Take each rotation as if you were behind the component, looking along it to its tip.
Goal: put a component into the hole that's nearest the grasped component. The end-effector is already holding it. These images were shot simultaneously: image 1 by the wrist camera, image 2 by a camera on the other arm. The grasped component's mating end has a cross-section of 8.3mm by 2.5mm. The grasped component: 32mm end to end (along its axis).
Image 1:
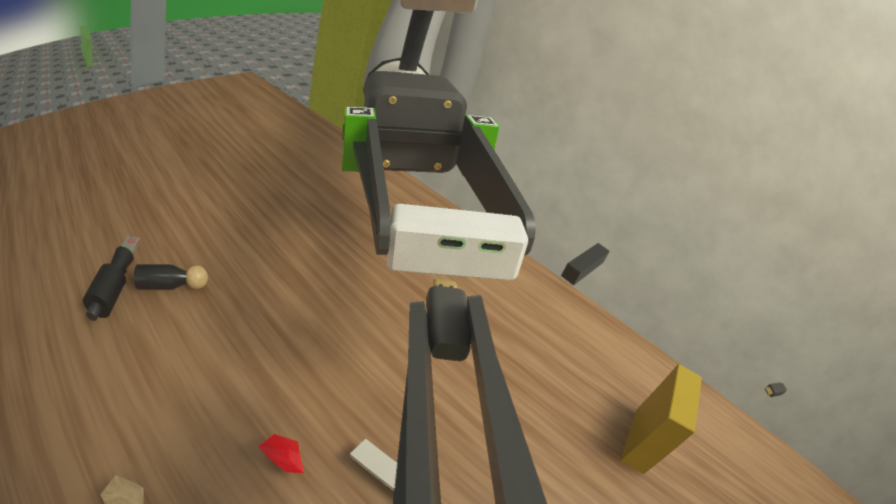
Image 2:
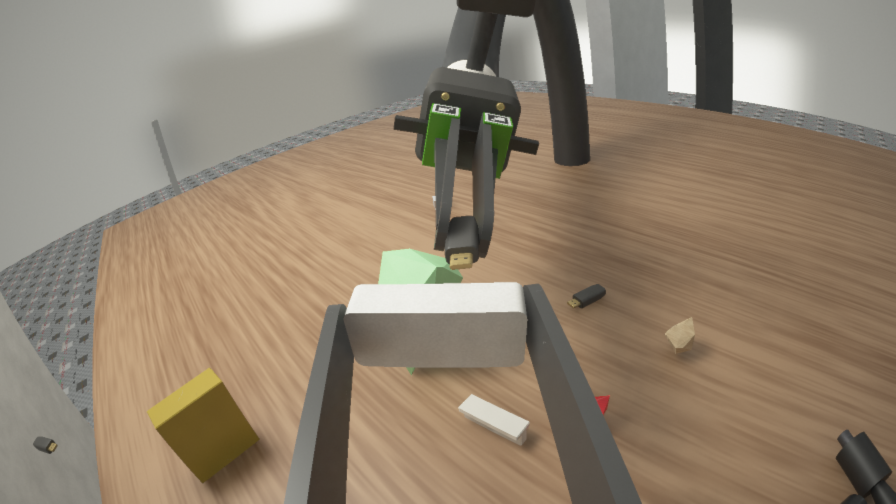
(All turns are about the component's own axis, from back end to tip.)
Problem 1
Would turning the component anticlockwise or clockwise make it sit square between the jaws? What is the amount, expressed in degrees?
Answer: 18° anticlockwise
